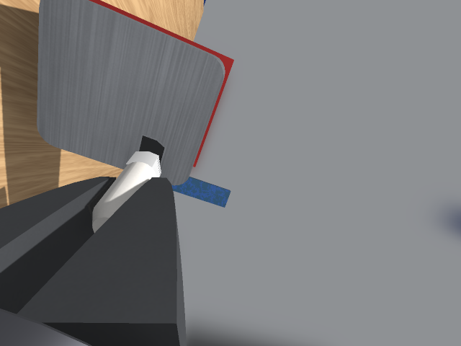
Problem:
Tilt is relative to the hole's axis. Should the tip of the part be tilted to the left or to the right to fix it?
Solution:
The tip should be tilted to the right.

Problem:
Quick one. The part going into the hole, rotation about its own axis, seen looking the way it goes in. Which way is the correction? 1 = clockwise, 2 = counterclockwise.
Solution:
1

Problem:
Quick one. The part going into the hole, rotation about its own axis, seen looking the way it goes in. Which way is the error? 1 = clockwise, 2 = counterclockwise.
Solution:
2

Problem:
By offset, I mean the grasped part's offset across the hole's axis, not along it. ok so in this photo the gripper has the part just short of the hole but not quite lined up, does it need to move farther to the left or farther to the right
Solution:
farther to the right

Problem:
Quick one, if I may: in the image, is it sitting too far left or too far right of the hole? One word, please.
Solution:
left

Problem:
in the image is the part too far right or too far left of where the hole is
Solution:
too far left

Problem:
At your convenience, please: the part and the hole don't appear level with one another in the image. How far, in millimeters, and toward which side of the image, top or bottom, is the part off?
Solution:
Toward the bottom, 6.4 mm

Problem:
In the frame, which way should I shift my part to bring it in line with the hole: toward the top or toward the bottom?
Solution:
top

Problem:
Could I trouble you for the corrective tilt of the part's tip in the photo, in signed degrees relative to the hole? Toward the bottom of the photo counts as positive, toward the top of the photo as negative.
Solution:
+3°
